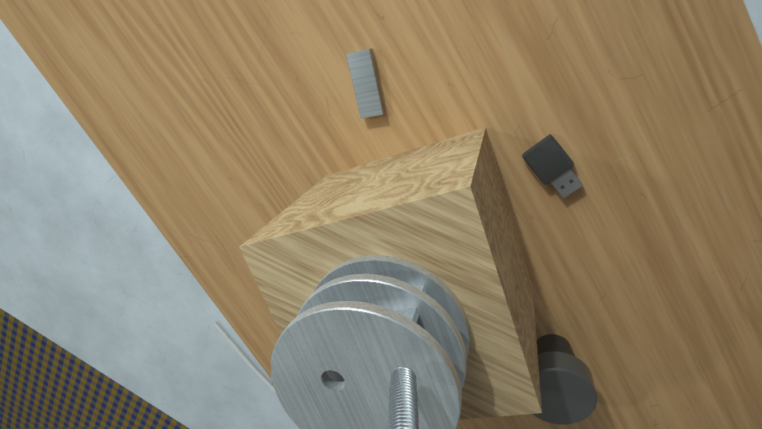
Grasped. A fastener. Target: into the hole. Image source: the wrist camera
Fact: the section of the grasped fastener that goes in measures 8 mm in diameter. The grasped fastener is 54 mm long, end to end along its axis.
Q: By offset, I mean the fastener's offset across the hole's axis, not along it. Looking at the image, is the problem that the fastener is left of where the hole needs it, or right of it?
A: It's right of it.
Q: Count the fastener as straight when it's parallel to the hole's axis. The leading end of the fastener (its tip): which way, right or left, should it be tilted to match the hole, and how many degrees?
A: Right, 6°
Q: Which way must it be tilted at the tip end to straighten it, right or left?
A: right
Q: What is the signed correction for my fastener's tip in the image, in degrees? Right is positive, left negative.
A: 6°
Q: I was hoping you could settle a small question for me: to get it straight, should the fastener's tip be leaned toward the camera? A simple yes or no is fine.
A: Yes
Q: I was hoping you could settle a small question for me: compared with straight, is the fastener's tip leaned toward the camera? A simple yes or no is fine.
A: No
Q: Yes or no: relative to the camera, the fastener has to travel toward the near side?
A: No
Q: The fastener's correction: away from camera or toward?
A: Away from the camera.
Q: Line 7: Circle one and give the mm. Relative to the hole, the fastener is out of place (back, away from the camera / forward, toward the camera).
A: Forward, toward the camera, 22.0 mm
